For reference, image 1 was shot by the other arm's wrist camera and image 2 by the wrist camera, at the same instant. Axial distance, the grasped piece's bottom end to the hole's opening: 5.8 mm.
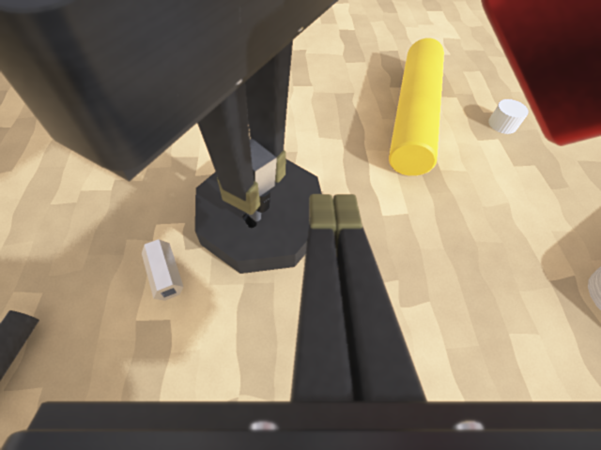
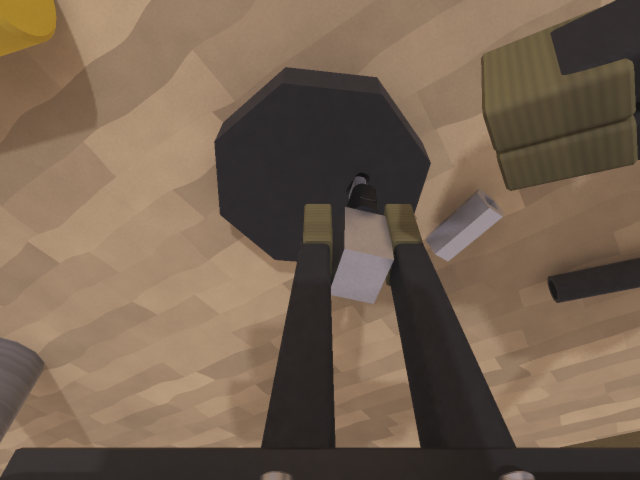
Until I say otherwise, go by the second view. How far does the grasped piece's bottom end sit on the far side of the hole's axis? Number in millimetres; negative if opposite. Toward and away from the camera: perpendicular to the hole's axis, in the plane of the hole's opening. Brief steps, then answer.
The second view: leading end at (357, 188), hole at (357, 185)
The first view: leading end at (253, 215), hole at (249, 220)
Let g be the gap along the axis, d the offset away from the second view's camera, and s the offset to the right in the second view
s ≈ -0.4 mm
In the second view it looks 0.9 mm out along the axis: 0.55 g + 0.84 d = 0.9
In the first view it looks 2.5 mm across the axis (right is positive): -0.83 d - 0.55 s = 2.5
Solving: g = 5.8 mm, d = -2.7 mm
So: -2.7
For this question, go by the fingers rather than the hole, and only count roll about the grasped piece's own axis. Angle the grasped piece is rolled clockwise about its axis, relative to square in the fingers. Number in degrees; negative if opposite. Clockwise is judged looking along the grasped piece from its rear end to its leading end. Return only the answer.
13
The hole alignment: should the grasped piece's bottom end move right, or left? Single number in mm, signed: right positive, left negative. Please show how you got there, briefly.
Leading end at (357, 188), hole at (357, 185)
Gap along the axis ≈ 5.8 mm
Pushed straight in, it lands at (356, 179)
Its miss has a component of 1.1 px left
Scale that way ≈ 2.78 px/mm
Offset = 1.1 / 2.78 = 0.4 mm
So: 0.4
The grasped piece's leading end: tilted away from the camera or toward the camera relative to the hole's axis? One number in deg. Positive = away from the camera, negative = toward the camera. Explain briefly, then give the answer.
Leading end at (357, 188)
30 mm back along its center line: (358, 240)
If it were straight, that would be at (363, 245)
The difference has a component of 5.5 px toward the camera
At about 2.59 px/mm, that's 5.5 / 2.59 = 2.1 mm
Its rear end leans asin(2.1 / 30) = 4° that way, so its leading end points away from the camera
So: 4
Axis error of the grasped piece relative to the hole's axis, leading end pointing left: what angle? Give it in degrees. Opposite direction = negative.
-2
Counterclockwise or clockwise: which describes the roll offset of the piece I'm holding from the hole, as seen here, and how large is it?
Counterclockwise, 15°.
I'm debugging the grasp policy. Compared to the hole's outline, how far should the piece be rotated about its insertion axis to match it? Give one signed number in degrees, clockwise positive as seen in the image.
15°
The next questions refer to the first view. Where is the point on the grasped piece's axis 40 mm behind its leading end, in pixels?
(253, 163)
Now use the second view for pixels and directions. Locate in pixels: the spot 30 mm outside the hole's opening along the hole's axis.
(364, 239)
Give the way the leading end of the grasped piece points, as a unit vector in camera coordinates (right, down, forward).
[0.06, -0.60, 0.80]
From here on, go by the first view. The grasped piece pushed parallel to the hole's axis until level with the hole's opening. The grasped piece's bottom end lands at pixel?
(254, 221)
